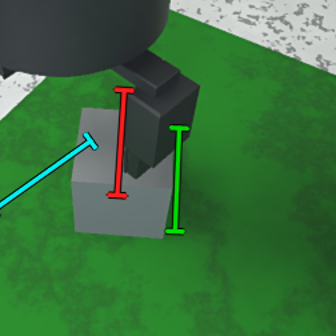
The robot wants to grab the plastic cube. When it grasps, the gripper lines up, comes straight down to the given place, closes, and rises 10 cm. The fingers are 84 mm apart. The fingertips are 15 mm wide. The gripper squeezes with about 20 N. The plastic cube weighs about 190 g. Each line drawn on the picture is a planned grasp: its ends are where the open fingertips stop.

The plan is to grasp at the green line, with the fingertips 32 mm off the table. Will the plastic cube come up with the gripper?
Yes.
